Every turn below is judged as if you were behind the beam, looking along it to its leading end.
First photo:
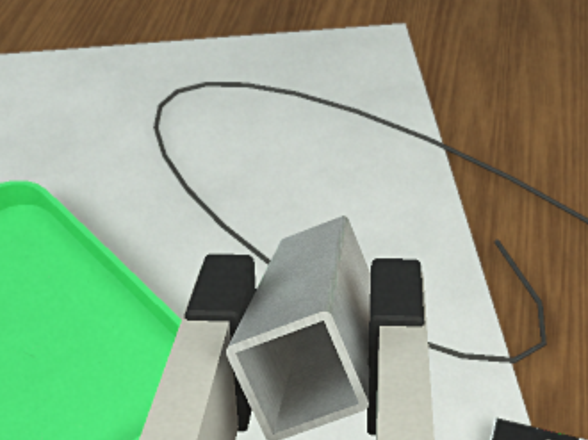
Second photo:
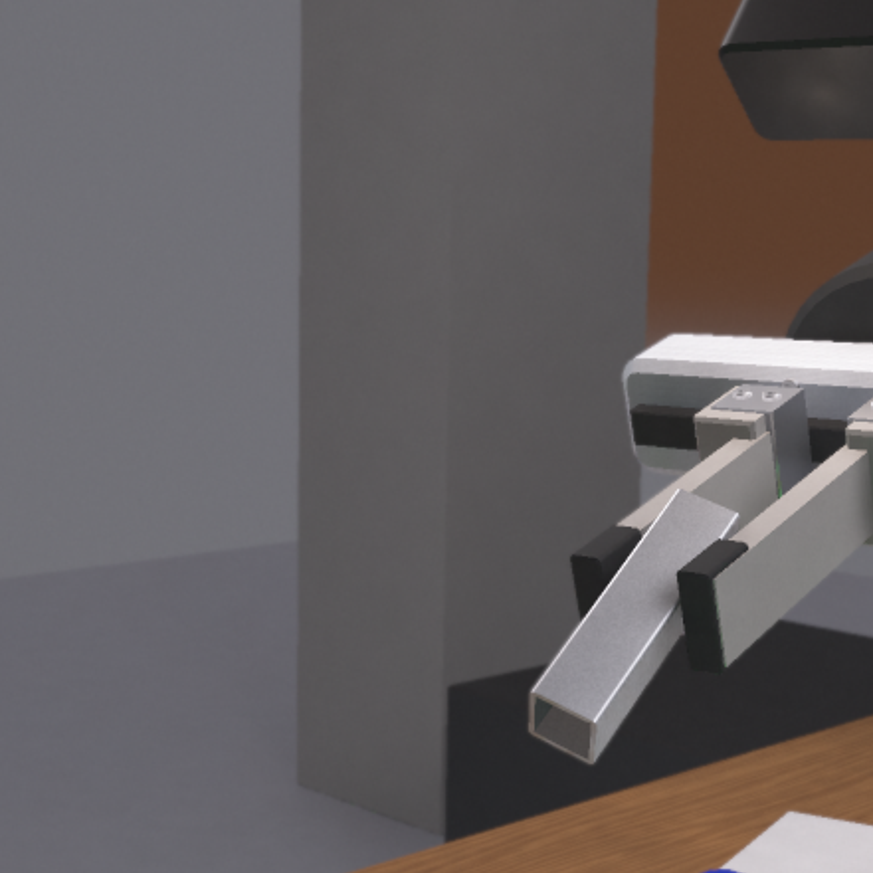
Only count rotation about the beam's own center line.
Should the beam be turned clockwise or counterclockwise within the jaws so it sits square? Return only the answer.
Clockwise
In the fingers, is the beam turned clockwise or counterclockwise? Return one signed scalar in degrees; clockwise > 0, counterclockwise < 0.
-22.7
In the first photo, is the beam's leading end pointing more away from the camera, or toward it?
Away
